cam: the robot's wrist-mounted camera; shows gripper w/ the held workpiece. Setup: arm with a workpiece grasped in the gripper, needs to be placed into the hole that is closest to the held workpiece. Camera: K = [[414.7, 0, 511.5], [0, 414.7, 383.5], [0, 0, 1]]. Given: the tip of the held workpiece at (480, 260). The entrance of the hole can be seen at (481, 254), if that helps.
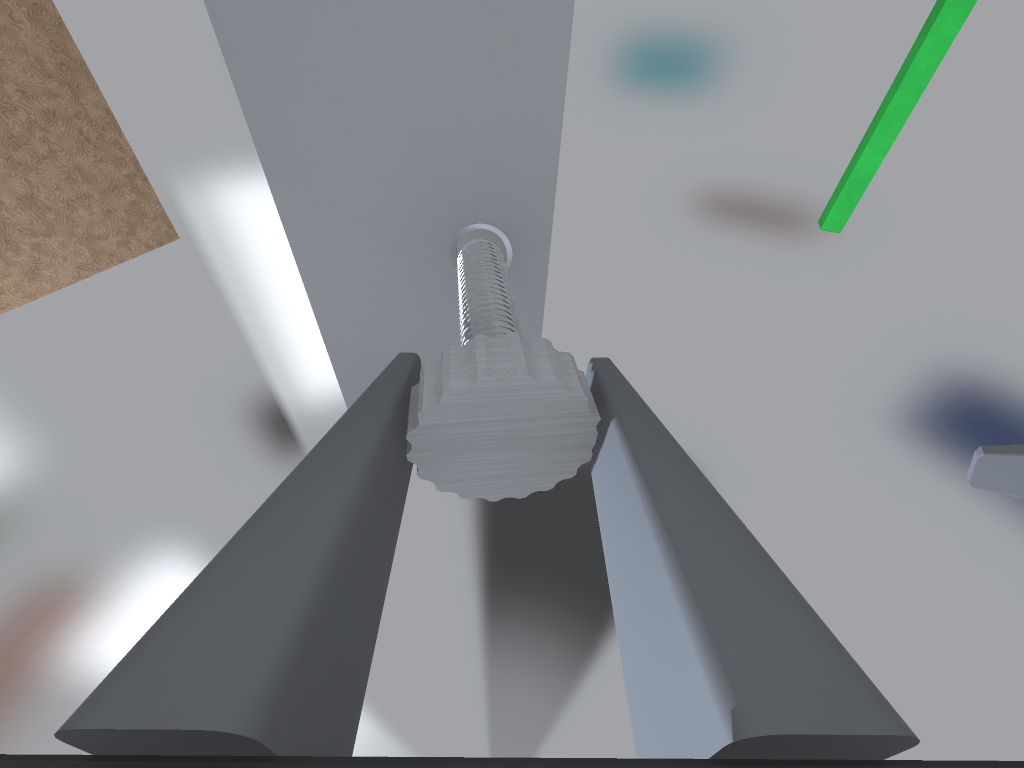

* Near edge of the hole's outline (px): (484, 229)
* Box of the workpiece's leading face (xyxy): [458, 239, 501, 279]
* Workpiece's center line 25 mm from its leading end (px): (485, 300)
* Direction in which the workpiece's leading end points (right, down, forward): [-0.12, -0.68, 0.72]
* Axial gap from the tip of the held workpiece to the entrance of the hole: 4.1 mm
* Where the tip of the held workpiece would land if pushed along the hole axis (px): (481, 254)

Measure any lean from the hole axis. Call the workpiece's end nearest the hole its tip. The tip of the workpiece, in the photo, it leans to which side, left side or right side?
left

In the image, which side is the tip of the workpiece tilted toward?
Left

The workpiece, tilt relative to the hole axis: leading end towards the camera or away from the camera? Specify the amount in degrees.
1 degree away
